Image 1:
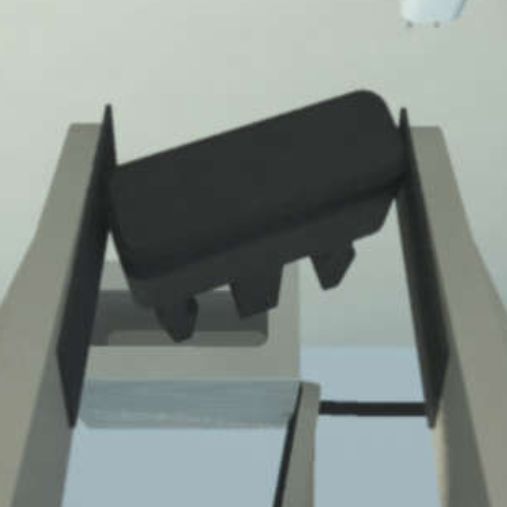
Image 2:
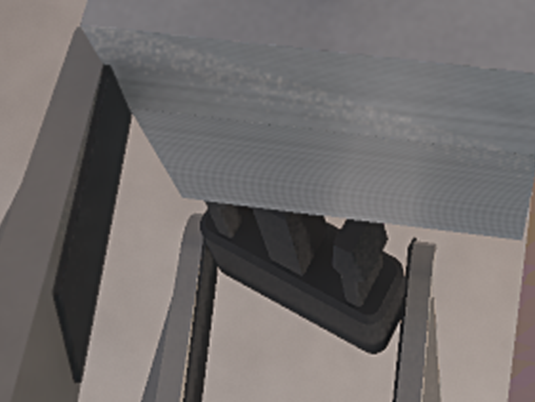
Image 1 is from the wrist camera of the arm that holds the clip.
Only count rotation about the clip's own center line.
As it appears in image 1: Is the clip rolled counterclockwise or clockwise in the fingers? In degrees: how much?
20° counterclockwise
